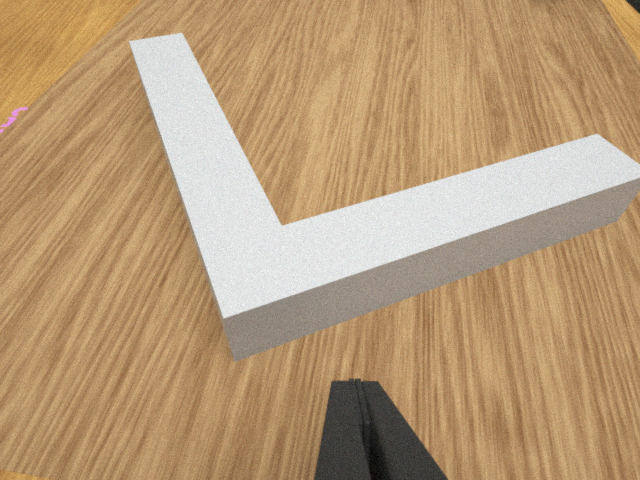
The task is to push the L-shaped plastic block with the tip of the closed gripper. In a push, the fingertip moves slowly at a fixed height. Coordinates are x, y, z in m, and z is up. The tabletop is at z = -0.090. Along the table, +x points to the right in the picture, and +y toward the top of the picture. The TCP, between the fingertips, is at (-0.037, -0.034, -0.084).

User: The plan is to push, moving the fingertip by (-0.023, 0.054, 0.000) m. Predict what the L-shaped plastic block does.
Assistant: It slides, and turns clockwise by about 15° (seen from above).

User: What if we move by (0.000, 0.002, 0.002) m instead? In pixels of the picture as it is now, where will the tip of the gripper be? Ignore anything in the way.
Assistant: (354, 386)

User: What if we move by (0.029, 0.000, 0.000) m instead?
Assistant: (459, 399)

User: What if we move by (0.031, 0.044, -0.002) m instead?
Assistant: (439, 273)

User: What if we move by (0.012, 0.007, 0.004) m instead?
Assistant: (397, 365)

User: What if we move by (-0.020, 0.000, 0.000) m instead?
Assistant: (280, 397)

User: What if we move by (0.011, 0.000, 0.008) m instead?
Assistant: (398, 386)
